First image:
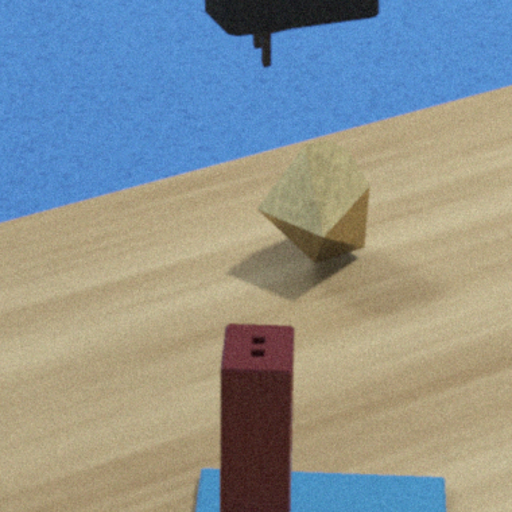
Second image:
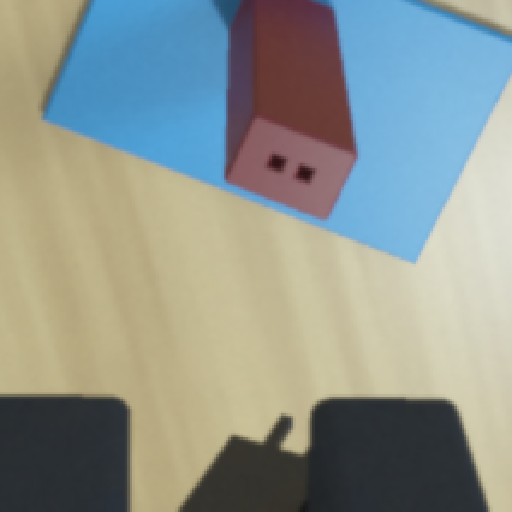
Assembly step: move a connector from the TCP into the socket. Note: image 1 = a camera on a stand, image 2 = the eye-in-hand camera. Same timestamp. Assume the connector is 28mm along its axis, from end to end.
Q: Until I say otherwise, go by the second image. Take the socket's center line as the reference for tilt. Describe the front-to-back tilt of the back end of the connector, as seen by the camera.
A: Leaning toward the camera
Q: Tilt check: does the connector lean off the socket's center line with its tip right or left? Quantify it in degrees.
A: 20° right
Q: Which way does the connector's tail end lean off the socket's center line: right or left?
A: left
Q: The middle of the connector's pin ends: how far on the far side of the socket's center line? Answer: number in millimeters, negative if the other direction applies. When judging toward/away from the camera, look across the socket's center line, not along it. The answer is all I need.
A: 0.0
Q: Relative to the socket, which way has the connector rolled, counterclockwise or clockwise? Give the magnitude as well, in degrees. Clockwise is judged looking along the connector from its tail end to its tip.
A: 21° counterclockwise
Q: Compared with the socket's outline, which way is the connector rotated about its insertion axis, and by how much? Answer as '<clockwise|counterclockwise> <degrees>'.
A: counterclockwise 21
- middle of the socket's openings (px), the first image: [258, 346]
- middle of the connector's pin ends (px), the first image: [262, 54]
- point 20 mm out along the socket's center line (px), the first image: [259, 216]
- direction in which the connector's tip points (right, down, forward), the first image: [0.02, 0.62, 0.79]
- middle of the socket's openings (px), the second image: [290, 168]
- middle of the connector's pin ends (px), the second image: [306, 426]
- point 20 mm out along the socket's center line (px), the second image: [297, 269]
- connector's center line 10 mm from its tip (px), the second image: [266, 491]
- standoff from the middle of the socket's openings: 43.1 mm
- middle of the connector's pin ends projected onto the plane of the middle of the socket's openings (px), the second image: [290, 168]
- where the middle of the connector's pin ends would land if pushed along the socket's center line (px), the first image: [258, 346]
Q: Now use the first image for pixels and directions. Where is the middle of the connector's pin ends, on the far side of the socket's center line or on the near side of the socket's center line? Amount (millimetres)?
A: 0.0 mm
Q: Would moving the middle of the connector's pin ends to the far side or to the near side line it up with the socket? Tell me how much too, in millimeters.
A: 0.0 mm
